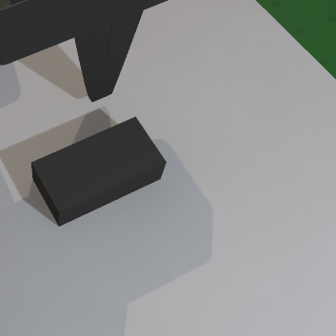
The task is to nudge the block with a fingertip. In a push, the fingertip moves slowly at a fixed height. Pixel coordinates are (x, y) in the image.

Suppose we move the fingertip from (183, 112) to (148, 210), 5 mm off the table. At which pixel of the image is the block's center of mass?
(97, 170)

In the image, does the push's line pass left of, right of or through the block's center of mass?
Right of it

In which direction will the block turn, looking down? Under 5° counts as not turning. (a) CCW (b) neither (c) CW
c
